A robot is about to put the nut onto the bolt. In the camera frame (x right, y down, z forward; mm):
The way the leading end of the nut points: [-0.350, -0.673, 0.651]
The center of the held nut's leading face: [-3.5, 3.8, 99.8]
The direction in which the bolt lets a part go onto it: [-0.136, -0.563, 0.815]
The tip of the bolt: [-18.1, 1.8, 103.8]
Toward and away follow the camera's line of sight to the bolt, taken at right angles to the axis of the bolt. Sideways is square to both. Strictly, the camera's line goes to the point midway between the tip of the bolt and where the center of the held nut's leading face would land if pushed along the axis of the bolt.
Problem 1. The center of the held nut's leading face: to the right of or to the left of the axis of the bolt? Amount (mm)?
13.8 mm right

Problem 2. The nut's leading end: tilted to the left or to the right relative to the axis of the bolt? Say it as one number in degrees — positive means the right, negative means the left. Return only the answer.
-12.7

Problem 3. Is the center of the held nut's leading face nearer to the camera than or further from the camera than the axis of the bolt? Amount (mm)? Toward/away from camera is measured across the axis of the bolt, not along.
0.5 mm nearer

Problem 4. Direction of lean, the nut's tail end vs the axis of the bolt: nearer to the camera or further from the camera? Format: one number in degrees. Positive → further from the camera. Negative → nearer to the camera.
11.0
